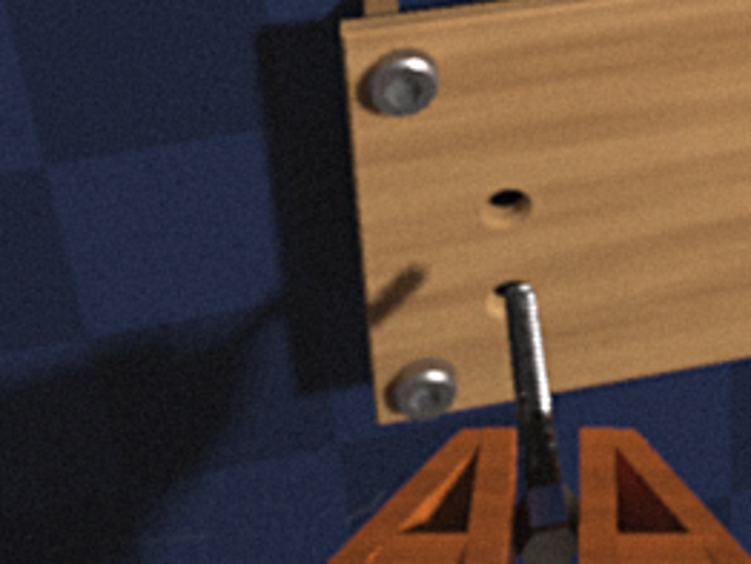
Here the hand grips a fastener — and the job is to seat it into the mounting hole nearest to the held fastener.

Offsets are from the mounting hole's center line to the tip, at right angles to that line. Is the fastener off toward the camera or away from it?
toward
